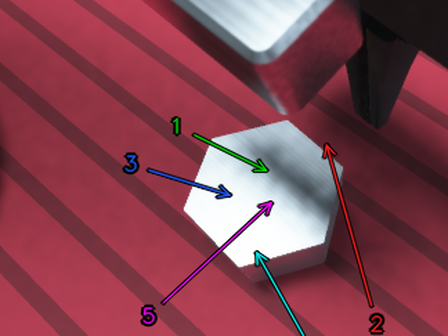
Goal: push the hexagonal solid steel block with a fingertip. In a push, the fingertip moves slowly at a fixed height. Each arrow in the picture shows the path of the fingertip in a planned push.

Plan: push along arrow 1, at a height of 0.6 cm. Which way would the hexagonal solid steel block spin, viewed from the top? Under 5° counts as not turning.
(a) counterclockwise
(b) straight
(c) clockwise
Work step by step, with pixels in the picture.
The push goes from [194, 134] to [266, 170].
In the picture, it goes mostly right.
The center of mass is at [269, 202]. Projected to the push's height, it's at [272, 210].
The push's line passes above the center of mass.
Pushing right, above the center of mass, turns it clockwise.
Answer: c
